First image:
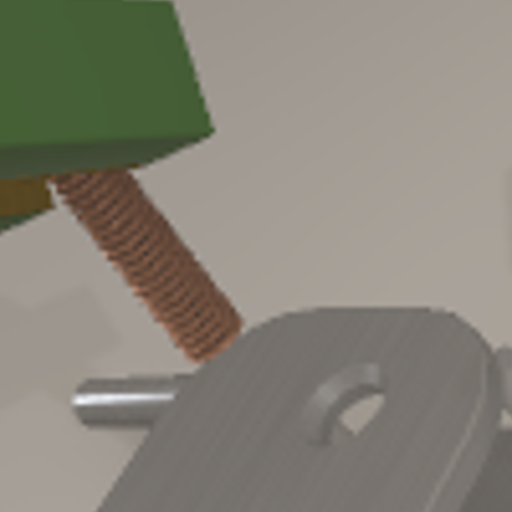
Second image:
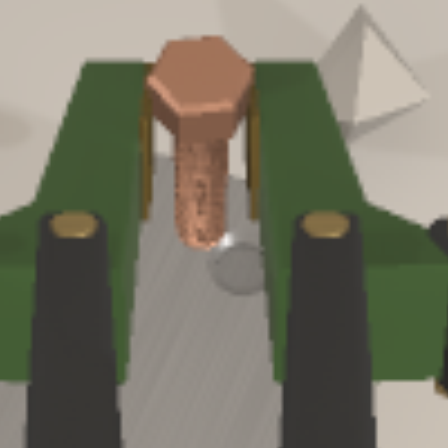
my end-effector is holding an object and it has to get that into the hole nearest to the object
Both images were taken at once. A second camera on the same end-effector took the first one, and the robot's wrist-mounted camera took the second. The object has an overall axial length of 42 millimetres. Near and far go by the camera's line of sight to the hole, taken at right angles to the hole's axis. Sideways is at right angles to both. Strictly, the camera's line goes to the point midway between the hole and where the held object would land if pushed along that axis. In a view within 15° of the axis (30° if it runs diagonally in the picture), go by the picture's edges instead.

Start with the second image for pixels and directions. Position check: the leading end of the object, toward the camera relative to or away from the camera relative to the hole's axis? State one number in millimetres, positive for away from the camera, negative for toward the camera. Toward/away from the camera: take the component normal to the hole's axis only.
-0.4

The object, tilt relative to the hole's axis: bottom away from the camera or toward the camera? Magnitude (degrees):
Toward, 6.1°

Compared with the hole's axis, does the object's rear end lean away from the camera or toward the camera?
Away
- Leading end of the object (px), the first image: [216, 340]
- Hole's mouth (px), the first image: [342, 404]
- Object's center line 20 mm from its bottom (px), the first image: [108, 201]
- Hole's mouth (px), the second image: [243, 262]
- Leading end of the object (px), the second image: [200, 229]
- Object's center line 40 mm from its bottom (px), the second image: [200, 80]
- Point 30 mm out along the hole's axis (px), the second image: [248, 187]
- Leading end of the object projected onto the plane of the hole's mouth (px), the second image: [201, 263]
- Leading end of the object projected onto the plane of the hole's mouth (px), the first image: [293, 421]

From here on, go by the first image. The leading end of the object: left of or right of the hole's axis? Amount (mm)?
Left, 5.5 mm
